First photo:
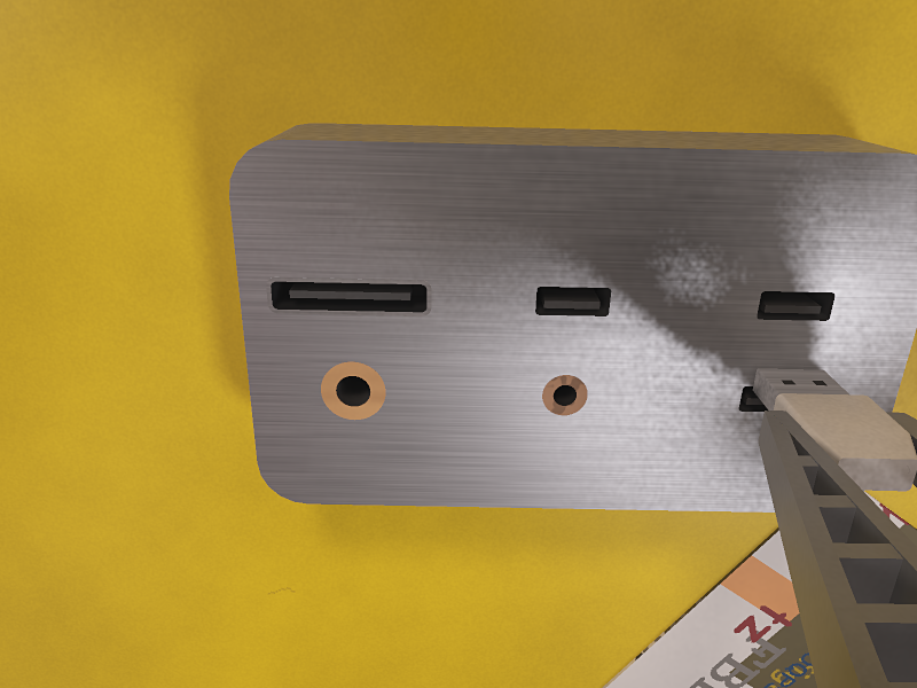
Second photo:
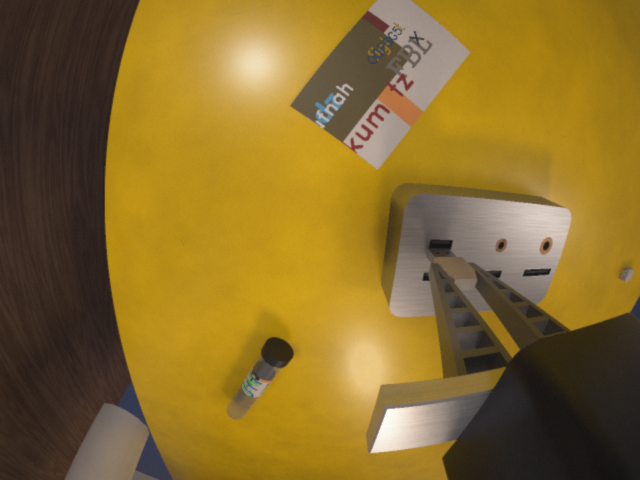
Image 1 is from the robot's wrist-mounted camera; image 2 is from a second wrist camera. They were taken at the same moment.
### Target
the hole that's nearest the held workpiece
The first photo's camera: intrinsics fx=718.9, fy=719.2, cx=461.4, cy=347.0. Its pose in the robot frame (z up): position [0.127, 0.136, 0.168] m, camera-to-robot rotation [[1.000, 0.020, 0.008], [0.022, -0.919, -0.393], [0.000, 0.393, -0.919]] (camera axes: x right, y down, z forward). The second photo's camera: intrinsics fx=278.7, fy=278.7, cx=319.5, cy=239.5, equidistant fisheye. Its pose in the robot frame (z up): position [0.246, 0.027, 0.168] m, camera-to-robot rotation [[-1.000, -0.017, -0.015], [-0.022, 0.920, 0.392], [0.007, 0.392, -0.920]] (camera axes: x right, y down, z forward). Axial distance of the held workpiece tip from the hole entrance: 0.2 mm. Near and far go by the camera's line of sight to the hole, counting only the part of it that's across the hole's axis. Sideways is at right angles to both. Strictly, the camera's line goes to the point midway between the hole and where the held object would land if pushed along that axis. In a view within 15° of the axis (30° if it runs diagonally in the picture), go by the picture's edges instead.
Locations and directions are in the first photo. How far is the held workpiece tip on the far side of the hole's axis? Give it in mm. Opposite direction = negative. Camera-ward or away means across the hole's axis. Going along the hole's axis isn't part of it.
-1.8
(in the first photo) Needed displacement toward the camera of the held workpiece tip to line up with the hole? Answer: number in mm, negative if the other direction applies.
-1.8
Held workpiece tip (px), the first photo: (787, 380)
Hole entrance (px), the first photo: (775, 399)
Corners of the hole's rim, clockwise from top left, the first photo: (743, 386), (813, 387), (807, 412), (738, 411)
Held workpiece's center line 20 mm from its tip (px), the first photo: (840, 437)
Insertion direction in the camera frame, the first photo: [0.00, -0.39, 0.92]
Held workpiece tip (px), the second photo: (437, 252)
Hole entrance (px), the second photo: (441, 244)
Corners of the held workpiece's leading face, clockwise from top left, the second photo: (427, 248), (448, 248), (446, 256), (425, 256)
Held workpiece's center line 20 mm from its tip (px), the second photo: (454, 272)
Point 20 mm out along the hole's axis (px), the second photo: (458, 263)
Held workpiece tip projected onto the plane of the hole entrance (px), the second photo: (437, 252)
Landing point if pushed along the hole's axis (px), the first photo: (787, 379)
